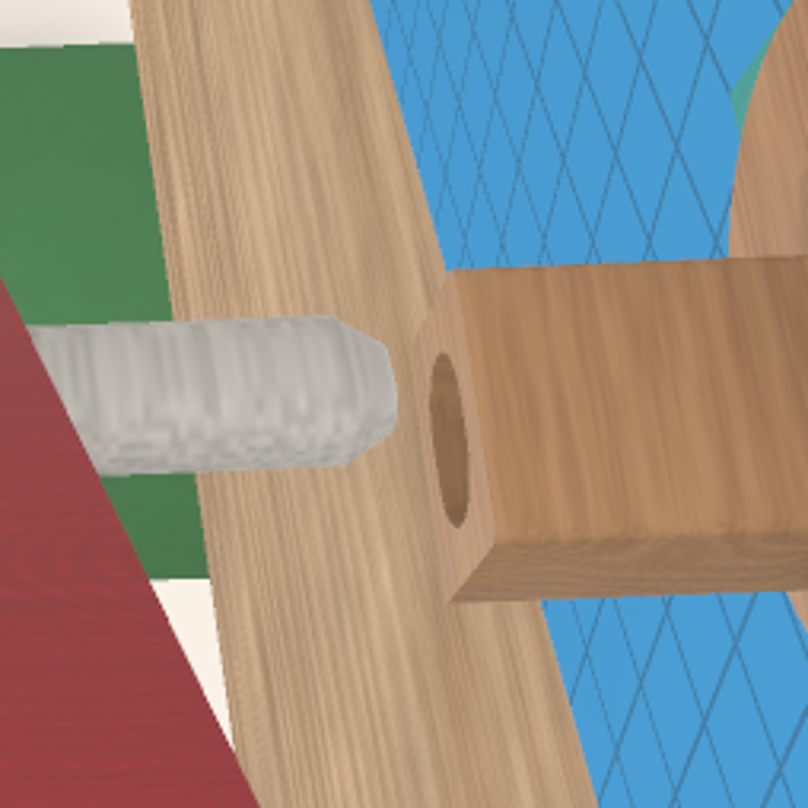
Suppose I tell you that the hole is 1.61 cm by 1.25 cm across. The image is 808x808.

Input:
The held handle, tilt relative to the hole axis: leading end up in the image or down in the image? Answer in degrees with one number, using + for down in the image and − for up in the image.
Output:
0

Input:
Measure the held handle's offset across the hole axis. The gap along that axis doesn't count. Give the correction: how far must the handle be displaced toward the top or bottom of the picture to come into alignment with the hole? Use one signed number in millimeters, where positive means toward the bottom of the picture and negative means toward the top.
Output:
+5 mm

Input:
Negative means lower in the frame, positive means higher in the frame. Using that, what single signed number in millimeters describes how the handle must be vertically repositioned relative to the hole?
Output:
-5 mm

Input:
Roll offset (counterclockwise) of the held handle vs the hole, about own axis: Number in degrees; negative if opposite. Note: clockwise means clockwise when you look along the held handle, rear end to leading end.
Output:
13

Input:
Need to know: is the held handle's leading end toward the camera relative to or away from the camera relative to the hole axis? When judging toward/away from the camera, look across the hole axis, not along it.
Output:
toward

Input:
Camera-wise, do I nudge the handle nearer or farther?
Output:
farther

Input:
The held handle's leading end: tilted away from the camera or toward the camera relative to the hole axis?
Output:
away

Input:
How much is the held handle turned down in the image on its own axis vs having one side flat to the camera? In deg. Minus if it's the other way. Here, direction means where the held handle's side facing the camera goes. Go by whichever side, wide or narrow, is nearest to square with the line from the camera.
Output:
-33

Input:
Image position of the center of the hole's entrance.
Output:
[449, 439]

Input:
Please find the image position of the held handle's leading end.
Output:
[385, 388]

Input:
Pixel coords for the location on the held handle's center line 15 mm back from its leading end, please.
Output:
[201, 395]

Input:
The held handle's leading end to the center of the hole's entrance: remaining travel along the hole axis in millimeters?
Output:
10 mm

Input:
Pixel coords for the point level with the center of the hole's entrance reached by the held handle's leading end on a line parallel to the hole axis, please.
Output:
[512, 383]
